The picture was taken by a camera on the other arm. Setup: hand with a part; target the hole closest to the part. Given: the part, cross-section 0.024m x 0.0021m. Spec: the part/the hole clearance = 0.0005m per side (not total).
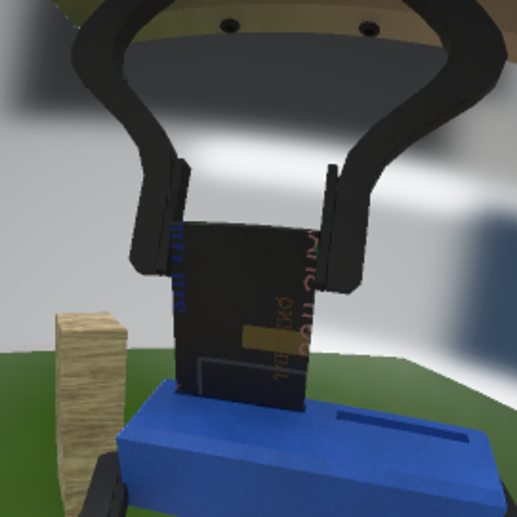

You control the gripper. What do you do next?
It's lined up and straight, so guide it straight in.
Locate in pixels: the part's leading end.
[239, 398]
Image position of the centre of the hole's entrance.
[239, 398]
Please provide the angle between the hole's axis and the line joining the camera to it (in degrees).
60 degrees
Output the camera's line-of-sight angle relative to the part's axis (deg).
60 degrees
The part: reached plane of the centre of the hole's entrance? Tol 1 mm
Yes
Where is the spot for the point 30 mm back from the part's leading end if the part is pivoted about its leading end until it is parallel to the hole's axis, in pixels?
[243, 236]
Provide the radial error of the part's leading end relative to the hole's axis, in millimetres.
0.0 mm
